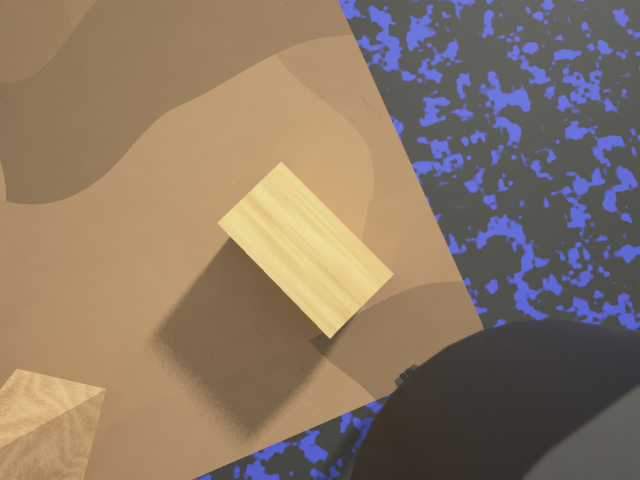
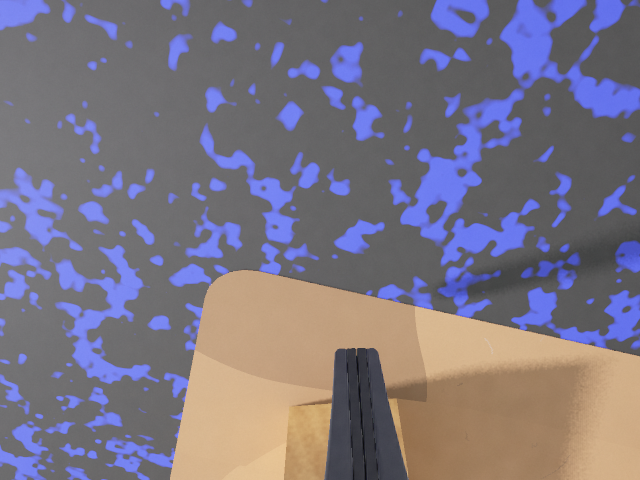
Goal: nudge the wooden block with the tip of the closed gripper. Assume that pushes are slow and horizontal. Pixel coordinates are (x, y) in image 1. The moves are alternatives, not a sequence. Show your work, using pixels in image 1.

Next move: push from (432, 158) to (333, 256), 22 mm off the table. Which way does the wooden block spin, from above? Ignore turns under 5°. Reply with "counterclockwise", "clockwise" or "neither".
Center of mass: (306, 251)
Looking along the push, its line passes 9 mm left of the center of mass.
Pushing on the left turns it clockwise.
Answer: clockwise

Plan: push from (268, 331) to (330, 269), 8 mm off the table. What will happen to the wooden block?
Center of mass: (306, 251)
Looking along the push, its line passes 12 mm right of the center of mass.
Pushing on the right turns it counterclockwise.
Answer: It slides, and turns counterclockwise by about 35° (seen from above).

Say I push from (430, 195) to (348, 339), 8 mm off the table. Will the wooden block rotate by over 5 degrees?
Center of mass: (306, 251)
Looking along the push, its line passes 32 mm left of the center of mass.
Pushing on the left turns it clockwise.
Answer: Yes.

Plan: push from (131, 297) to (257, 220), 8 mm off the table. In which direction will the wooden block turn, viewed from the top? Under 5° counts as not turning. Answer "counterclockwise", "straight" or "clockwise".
Center of mass: (306, 251)
Looking along the push, its line passes 22 mm left of the center of mass.
Pushing on the left turns it clockwise.
Answer: clockwise

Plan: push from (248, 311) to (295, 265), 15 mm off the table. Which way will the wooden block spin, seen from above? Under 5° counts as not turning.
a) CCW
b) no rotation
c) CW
Center of mass: (306, 251)
Looking along the push, its line passes 1 mm right of the center of mass.
That leaves almost no lever to turn it.
Answer: b

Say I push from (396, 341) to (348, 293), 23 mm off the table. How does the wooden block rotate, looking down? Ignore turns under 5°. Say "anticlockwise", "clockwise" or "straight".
Center of mass: (306, 251)
The line of the push goes through the center of mass.
That leaves almost no lever to turn it.
Answer: straight

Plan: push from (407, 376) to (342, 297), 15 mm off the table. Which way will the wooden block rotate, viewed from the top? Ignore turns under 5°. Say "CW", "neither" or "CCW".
Center of mass: (306, 251)
The line of the push goes through the center of mass.
That leaves almost no lever to turn it.
Answer: neither
